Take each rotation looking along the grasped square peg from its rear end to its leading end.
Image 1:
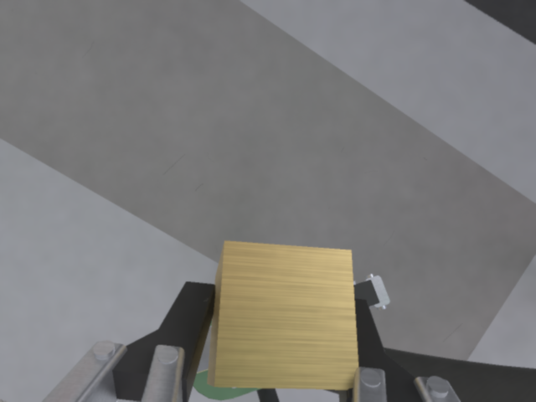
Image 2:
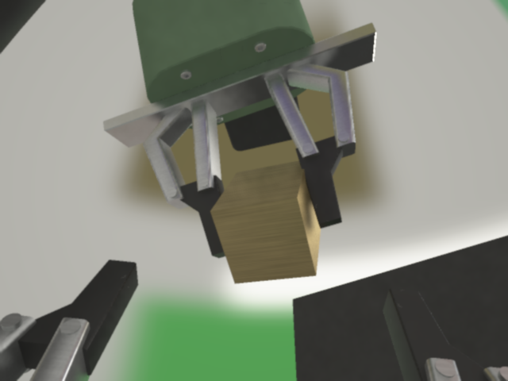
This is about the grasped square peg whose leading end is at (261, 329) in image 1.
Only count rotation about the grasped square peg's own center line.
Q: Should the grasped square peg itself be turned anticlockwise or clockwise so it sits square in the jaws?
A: clockwise
